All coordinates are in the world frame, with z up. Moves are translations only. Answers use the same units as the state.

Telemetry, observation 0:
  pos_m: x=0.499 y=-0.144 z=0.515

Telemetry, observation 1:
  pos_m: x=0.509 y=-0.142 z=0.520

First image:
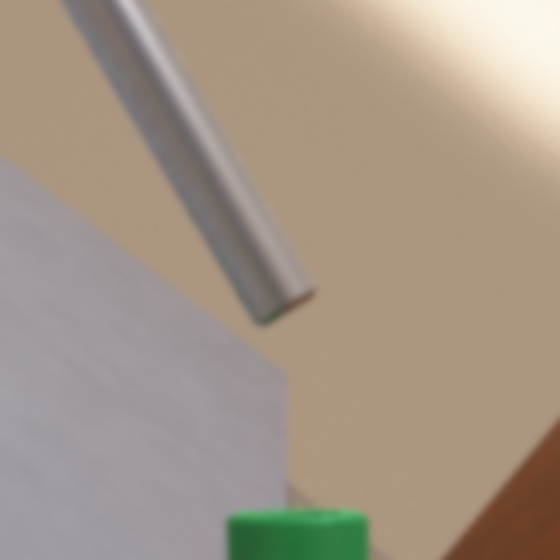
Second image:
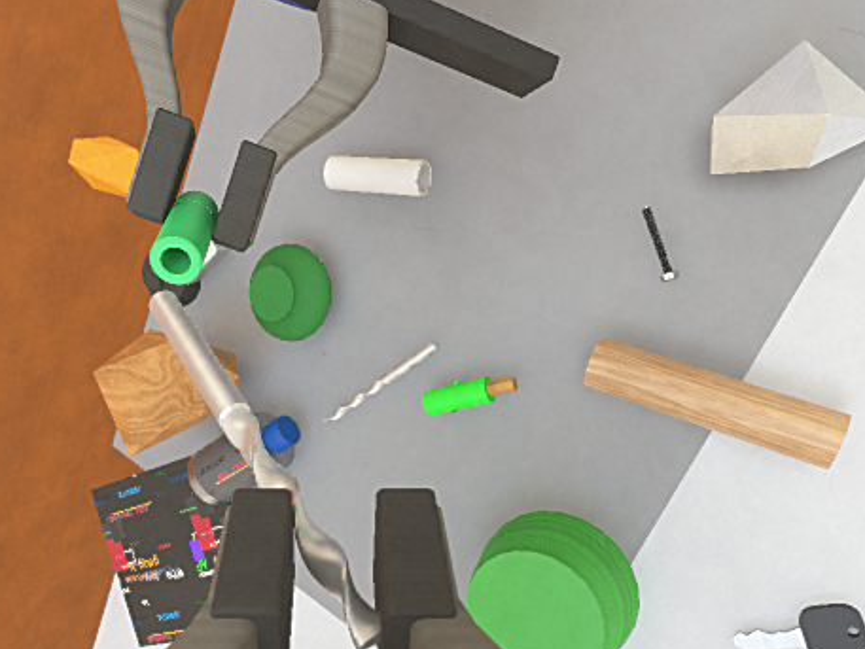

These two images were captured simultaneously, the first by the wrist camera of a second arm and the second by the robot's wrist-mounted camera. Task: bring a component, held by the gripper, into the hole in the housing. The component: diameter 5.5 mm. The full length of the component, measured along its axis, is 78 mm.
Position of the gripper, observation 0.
x=0.499 y=-0.144 z=0.515
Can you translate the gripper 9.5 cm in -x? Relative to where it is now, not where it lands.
x=-0.095 y=0.000 z=0.000
